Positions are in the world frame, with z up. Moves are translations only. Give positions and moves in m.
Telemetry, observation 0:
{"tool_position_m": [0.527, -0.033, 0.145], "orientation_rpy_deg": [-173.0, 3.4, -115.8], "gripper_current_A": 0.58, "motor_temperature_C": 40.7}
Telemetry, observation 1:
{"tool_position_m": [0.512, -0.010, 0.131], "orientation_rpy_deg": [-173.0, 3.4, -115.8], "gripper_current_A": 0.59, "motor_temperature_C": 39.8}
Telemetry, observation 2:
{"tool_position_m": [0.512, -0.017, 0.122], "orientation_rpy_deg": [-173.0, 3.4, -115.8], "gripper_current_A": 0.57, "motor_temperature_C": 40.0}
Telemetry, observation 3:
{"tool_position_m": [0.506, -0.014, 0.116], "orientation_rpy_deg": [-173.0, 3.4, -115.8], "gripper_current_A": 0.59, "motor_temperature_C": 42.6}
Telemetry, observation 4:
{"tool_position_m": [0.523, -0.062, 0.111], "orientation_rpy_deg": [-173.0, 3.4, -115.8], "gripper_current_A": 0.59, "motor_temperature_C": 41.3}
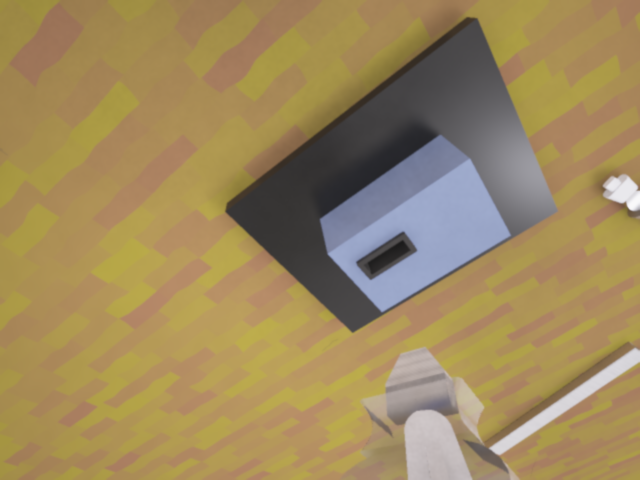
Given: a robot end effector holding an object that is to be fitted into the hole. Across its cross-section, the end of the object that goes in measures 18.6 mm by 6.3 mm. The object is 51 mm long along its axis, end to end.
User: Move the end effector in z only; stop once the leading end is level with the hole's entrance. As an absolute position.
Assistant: [0.523, -0.062, 0.066]

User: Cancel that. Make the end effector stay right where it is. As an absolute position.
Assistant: [0.523, -0.062, 0.111]

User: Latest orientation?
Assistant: [-173.0, 3.4, -115.8]
